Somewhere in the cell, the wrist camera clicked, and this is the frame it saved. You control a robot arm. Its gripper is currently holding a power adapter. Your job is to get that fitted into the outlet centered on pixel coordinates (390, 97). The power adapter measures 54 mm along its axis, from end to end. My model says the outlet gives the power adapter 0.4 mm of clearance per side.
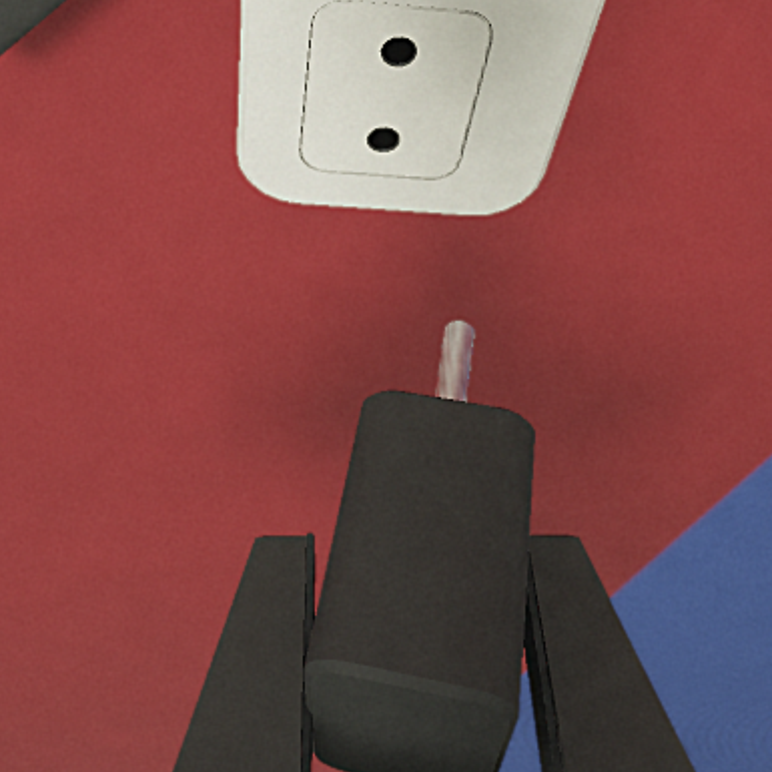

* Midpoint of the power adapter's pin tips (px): (454, 366)
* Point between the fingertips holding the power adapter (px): (414, 545)
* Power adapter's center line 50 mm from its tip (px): (408, 703)
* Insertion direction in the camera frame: [0.00, -0.70, 0.71]
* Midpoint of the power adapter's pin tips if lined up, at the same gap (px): (402, 273)
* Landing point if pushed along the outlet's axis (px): (435, 191)
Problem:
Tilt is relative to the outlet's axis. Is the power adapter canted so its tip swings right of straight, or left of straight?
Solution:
Right
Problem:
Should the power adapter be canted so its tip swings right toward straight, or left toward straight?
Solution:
Left
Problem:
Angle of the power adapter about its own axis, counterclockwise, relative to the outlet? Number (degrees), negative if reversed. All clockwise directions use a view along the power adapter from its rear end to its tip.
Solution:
6
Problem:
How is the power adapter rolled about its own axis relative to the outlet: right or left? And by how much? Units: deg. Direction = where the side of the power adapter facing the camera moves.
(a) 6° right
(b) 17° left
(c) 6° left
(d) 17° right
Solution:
c
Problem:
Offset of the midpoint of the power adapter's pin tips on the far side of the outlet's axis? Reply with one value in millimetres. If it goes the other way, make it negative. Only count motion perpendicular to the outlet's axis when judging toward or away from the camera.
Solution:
23.1
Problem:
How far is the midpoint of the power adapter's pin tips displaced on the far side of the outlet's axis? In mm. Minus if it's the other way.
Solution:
23.1
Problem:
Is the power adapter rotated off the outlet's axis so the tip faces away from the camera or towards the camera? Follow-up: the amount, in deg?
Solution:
Away, 3°
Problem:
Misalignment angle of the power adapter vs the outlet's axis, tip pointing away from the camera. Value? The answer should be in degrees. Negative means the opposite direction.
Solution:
3
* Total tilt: 12°
